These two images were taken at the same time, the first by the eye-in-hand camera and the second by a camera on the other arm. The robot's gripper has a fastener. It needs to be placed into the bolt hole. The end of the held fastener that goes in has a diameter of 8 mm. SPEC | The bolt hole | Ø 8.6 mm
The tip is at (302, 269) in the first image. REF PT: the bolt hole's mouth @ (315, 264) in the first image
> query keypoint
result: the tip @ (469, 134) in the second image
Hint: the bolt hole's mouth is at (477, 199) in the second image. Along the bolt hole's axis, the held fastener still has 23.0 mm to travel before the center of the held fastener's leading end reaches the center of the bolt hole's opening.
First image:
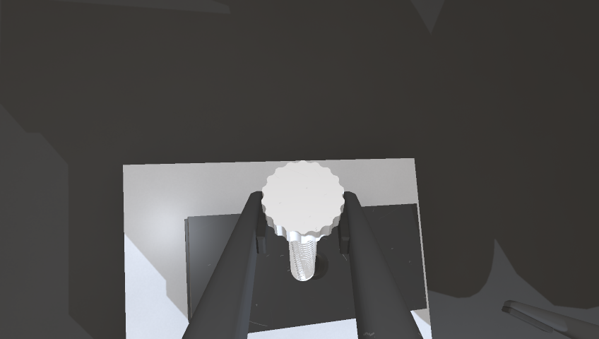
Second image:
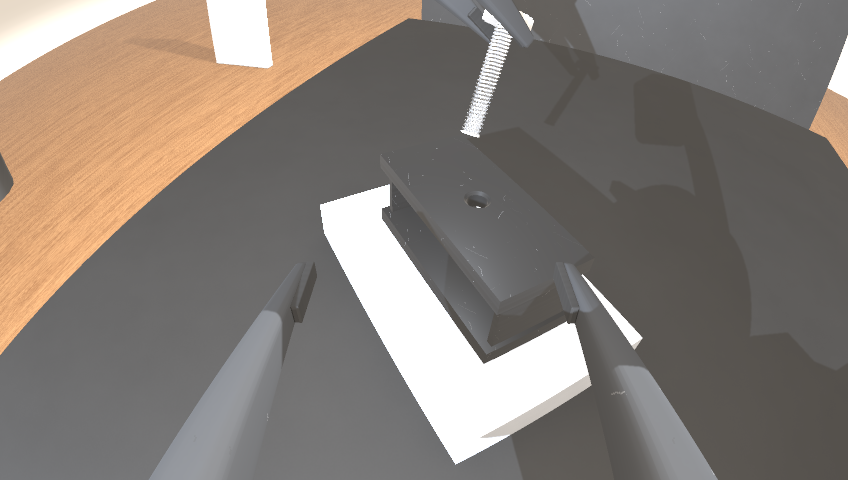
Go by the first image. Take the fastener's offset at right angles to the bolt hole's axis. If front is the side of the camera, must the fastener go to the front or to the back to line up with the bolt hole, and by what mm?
To the back, 12 mm.
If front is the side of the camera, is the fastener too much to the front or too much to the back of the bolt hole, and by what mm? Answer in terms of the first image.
Too much to the front, 12 mm.
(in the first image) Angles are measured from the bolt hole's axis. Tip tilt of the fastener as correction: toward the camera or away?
As correction, the tip should be tilted 23° toward the camera.
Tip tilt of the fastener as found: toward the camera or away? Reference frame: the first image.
As found, the tip is tilted 23° away from the camera.
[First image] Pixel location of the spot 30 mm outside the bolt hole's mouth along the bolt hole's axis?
(345, 272)
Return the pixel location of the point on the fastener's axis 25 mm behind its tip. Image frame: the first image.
(302, 239)
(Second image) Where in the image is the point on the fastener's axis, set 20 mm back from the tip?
(486, 85)
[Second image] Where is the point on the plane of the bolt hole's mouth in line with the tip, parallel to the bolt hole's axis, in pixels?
(464, 182)
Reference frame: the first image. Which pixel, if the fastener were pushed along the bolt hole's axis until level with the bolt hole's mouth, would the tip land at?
(284, 264)
